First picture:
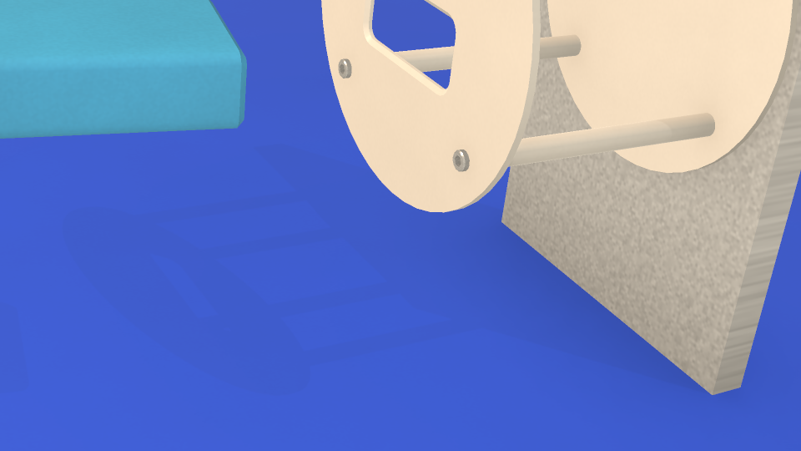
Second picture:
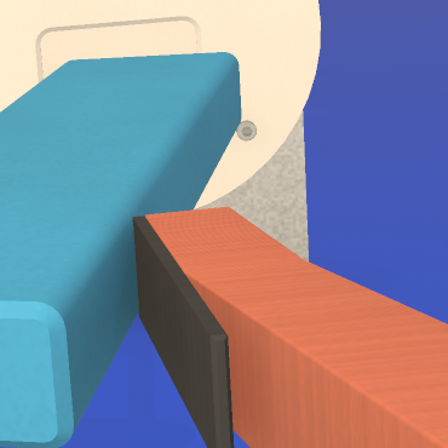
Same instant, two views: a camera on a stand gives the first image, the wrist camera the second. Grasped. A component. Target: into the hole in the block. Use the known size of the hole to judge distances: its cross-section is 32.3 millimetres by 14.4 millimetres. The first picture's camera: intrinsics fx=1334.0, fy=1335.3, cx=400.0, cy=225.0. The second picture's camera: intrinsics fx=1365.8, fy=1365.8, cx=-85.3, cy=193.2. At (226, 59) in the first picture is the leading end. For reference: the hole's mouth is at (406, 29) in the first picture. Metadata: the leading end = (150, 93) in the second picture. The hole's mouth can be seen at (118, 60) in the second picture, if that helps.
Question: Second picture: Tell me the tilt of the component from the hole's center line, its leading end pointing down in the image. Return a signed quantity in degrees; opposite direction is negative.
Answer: -2
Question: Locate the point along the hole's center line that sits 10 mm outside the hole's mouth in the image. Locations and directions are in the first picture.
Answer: (362, 33)
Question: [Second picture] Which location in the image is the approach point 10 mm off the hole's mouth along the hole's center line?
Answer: (118, 68)
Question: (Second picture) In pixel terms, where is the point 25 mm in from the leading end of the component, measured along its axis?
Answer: (124, 123)
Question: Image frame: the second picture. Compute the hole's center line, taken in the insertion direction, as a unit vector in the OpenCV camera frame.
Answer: [0.15, -0.24, 0.96]
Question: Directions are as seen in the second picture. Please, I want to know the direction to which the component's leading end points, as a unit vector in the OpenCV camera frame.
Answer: [0.33, -0.26, 0.91]
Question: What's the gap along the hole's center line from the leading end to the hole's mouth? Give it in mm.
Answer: 40.7 mm
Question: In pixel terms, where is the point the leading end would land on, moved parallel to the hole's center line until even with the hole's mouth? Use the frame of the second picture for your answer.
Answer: (147, 59)
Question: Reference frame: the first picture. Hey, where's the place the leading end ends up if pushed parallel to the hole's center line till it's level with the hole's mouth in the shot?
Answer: (421, 41)
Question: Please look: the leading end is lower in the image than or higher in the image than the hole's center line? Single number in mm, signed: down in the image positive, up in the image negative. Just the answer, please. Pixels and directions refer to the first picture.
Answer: 2.5
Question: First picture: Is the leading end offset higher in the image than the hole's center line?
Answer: No
